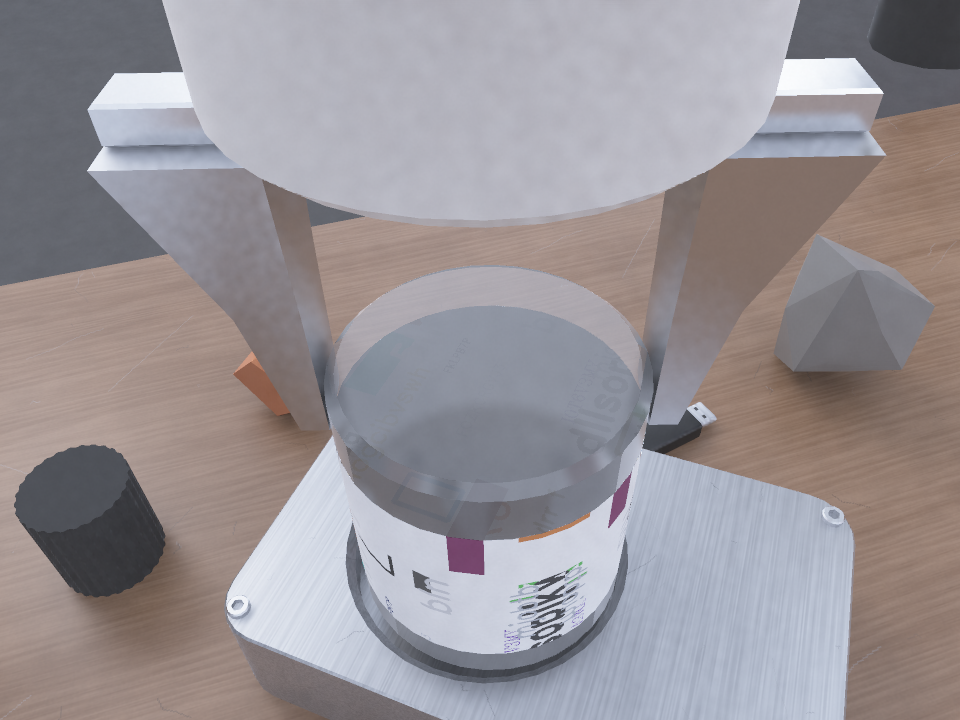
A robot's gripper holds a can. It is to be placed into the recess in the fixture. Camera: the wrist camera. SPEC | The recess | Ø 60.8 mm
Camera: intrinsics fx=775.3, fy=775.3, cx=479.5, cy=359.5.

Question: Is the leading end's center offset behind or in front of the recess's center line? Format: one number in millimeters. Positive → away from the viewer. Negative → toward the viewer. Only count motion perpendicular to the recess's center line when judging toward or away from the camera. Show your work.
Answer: Leading end at (491, 550), recess at (486, 543)
Gap along the axis ≈ 1.1 mm
Pushed straight in, it lands at (491, 553)
Its miss has a component of 9.9 px toward the viewer
Scale that way ≈ 3.81 px/mm
Offset = 9.9 / 3.81 = 2.6 mm
So: -2.6
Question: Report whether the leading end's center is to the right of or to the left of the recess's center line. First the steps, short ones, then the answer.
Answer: Leading end at (491, 550), recess at (486, 543)
Gap along the axis ≈ 1.1 mm
Pushed straight in, it lands at (491, 553)
Its miss has a component of 4.6 px to the right
Scale that way ≈ 4.36 px/mm
Offset = 4.6 / 4.36 = 1.1 mm
So: right
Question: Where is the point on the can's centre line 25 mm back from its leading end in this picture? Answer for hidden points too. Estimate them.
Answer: (490, 484)
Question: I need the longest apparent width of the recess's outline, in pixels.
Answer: 264 px
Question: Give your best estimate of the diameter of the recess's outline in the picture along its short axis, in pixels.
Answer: 231 px
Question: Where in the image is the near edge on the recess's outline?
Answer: (488, 673)
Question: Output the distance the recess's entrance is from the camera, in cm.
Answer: 18.4 cm
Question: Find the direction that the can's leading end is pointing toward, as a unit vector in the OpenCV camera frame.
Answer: [0.02, 0.71, 0.70]
